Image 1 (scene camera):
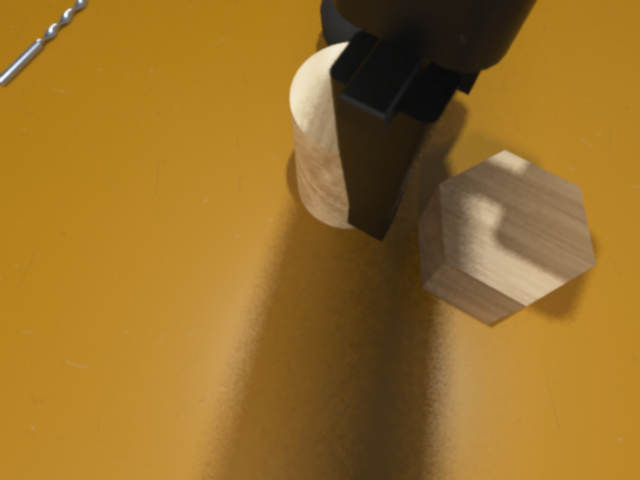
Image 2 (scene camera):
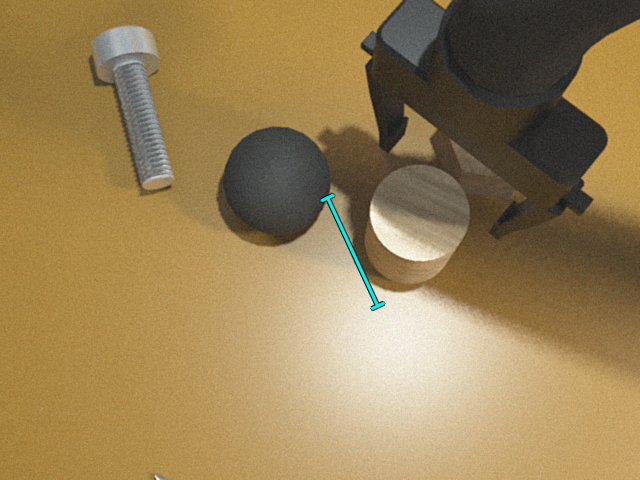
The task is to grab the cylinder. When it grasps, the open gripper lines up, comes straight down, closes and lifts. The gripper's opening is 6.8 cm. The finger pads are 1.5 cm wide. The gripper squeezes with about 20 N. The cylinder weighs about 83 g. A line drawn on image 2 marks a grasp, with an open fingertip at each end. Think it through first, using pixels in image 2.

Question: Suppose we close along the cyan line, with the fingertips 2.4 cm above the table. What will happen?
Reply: Open fingertips: (327, 197) and (377, 305)
Way in: a finger hits the ball at (311, 178).
Answer: A finger hits the ball on the way in.
